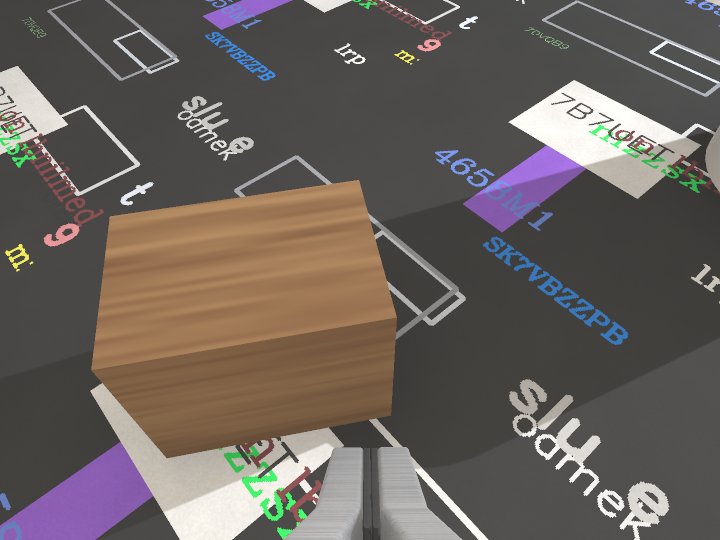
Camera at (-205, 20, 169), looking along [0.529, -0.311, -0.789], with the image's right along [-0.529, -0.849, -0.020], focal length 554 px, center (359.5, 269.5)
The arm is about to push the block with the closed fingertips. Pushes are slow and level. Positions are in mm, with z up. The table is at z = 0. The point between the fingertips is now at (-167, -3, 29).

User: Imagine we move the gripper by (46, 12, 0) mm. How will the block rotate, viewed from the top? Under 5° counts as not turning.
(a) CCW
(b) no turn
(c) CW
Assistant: c

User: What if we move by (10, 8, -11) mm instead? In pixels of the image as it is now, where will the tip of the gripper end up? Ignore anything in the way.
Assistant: (325, 473)
